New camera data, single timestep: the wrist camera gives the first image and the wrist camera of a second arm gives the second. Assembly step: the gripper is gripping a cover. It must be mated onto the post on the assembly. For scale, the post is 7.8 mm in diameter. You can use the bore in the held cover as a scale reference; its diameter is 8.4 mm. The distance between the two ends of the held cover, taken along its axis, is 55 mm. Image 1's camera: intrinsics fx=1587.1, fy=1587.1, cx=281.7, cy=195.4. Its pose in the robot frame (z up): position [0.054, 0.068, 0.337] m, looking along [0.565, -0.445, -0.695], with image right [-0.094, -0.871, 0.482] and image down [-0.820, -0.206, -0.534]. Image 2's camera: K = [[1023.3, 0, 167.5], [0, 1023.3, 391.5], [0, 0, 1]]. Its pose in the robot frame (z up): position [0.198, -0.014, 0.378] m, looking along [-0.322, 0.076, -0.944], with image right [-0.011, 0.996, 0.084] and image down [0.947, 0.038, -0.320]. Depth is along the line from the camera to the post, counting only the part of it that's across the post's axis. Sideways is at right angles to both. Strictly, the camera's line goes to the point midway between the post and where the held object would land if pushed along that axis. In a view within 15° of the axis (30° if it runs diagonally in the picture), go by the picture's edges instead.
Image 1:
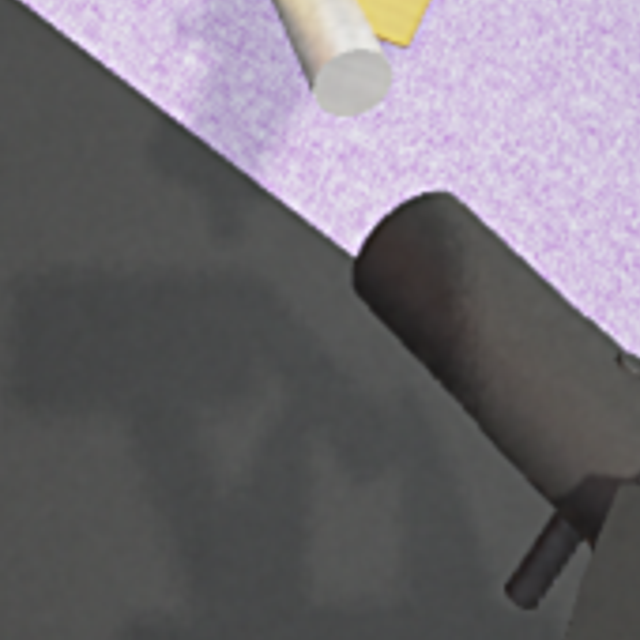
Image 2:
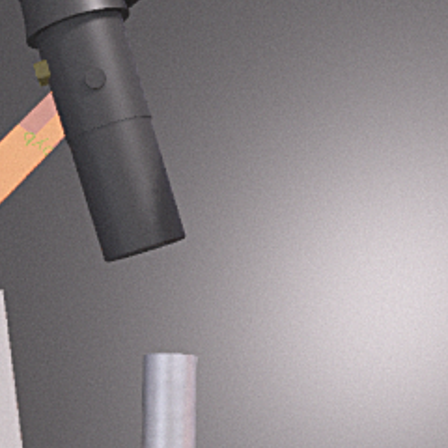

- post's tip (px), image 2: x=170, y=355
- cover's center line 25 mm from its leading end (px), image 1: x=594, y=432
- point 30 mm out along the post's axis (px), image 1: x=456, y=300
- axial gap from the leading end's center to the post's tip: 15.9 mm
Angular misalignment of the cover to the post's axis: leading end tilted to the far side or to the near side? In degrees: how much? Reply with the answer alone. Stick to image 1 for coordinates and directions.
near side, 10°
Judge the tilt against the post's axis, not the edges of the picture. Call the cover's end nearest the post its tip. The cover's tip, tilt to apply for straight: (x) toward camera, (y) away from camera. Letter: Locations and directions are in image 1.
y
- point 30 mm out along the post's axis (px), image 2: x=174, y=147
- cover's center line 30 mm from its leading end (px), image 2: x=85, y=51
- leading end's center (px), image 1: x=406, y=245
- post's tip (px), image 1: x=353, y=83
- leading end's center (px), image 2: x=145, y=250
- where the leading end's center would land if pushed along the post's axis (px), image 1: x=357, y=137
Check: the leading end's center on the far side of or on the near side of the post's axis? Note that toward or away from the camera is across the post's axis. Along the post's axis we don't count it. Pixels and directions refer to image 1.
far side
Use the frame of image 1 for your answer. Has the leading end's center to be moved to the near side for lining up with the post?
yes
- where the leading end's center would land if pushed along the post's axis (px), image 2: x=143, y=357
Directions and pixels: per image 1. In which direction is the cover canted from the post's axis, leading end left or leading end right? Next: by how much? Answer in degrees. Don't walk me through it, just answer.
left, 17°
